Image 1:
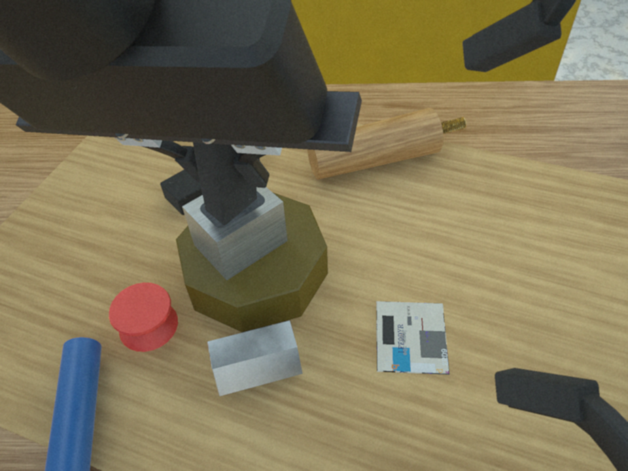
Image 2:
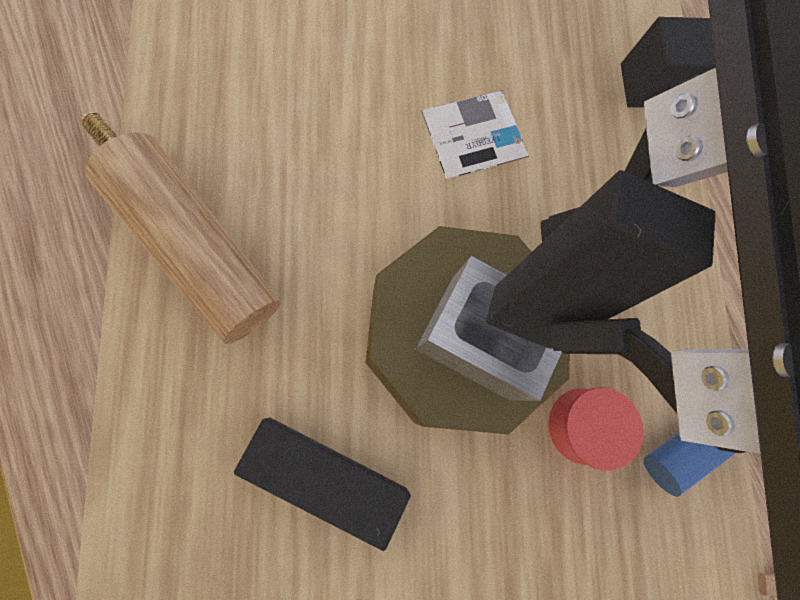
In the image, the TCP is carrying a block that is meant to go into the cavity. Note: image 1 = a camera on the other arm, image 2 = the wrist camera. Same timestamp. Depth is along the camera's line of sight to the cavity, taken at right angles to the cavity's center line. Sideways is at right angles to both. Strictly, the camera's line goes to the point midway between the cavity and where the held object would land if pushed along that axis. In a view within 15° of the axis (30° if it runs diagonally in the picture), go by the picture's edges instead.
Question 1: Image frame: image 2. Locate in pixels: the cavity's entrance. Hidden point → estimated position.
(504, 326)

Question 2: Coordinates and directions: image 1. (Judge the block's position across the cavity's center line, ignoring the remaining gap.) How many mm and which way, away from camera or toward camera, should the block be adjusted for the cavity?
4.5 mm away from the camera.

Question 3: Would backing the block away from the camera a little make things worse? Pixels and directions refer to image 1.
No

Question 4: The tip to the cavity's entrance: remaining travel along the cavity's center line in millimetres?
4.7 mm

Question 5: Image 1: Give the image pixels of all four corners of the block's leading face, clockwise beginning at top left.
(206, 209), (237, 184), (255, 198), (224, 225)

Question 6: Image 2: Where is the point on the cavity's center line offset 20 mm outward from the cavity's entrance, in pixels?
(528, 315)

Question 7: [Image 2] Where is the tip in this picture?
(522, 317)

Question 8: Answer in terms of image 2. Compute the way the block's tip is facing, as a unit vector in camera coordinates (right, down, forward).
[-0.22, 0.35, 0.91]

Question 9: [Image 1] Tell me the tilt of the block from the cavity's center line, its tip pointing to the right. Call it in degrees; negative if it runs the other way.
-3

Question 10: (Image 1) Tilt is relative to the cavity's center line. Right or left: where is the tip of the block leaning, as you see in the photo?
left

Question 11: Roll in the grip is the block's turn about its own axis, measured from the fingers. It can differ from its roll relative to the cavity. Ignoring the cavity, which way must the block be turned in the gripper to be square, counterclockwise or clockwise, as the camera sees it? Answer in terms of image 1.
It must be turned counterclockwise in the gripper.

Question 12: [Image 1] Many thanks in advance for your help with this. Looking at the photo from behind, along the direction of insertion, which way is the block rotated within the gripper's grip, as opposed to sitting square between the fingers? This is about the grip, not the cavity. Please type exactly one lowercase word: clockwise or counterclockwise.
clockwise

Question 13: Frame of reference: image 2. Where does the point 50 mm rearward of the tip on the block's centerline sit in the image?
(633, 239)

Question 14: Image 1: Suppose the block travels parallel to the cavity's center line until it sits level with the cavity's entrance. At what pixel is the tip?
(232, 211)

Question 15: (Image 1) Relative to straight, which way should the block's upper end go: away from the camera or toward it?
Its upper end should go away from the camera.

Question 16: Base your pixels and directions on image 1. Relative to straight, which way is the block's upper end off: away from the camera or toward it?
Its upper end is off toward the camera.

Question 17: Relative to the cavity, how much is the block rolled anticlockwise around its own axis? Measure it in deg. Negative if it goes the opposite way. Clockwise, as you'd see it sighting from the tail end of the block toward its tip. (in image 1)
8

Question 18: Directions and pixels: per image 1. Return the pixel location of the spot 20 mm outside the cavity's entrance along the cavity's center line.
(225, 173)

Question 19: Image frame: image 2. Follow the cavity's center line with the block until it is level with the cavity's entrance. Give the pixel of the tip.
(517, 319)

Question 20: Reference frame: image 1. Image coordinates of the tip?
(231, 204)

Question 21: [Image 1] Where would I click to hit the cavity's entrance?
(232, 204)

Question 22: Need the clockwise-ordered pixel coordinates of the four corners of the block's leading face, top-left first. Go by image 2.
(496, 287), (556, 311), (549, 347), (487, 322)

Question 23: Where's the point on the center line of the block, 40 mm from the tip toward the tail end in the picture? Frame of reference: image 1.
(225, 149)
